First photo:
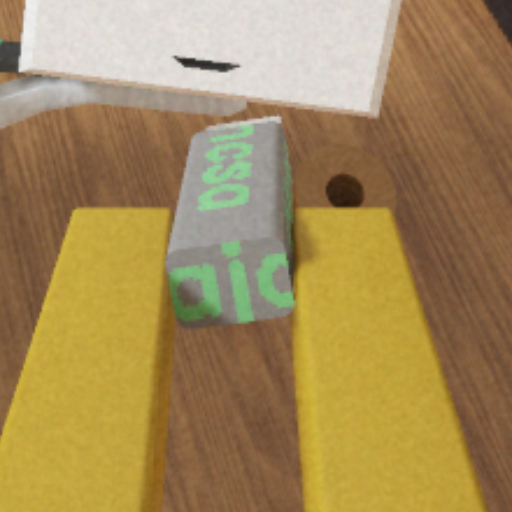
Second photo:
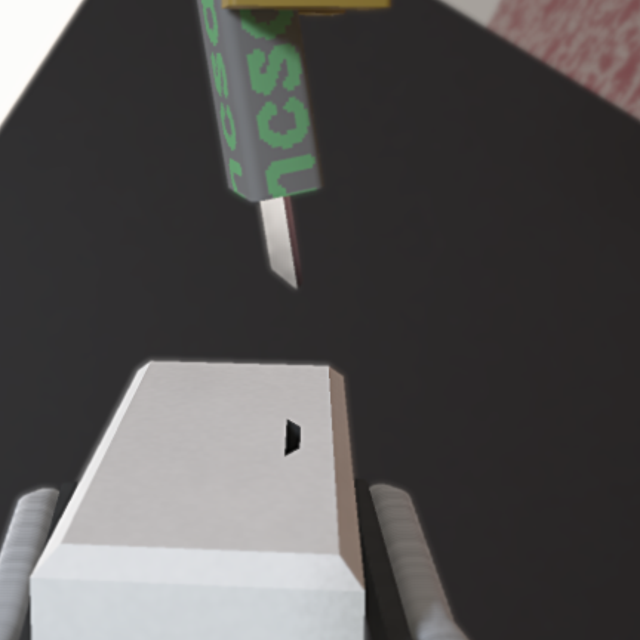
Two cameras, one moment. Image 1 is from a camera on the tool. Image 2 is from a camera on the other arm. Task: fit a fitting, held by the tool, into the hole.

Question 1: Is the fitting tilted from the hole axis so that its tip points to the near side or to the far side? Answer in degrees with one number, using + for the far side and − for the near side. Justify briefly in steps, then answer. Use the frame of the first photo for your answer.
If it were straight, the fitting would be seen about 32° from end-on
It's seen about 22° from end-on
Its back end leans 32 - 22 = 10° to the near side, so its tip points to the far side
Answer: 10
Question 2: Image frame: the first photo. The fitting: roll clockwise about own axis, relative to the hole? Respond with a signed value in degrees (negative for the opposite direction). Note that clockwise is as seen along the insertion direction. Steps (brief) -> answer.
Across its tip, its midline runs from (209, 130) to (279, 120)
Matched to the hole, that would run from (208, 119) to (279, 131)
So it's rolled about 18° counterclockwise
Answer: -18
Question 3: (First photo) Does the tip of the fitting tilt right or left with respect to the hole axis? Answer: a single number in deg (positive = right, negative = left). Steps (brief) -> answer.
Tip at (244, 125)
20 mm back along its center line: (235, 225)
If it were straight, that would be at (247, 265)
The difference has a component of 12.6 px left
At about 12.85 px/mm, that's 12.6 / 12.85 = 1.0 mm
Its back end leans asin(1.0 / 20) = 3° that way, so its tip points right
Answer: 3
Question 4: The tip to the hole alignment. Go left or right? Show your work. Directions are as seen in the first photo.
Tip at (244, 125), hole at (206, 65)
Gap along the axis ≈ 11.7 mm
Pushed straight in, it lands at (243, 65)
Its miss has a component of 36.9 px right
Scale that way ≈ 9.35 px/mm
Offset = 36.9 / 9.35 = 3.9 mm
Answer: Left
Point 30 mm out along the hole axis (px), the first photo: (197, 250)
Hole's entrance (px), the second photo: (293, 437)
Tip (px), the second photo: (289, 278)
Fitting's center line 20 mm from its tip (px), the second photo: (249, 27)
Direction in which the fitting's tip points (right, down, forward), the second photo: [0.16, 0.96, 0.21]
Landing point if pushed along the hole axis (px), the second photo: (287, 418)
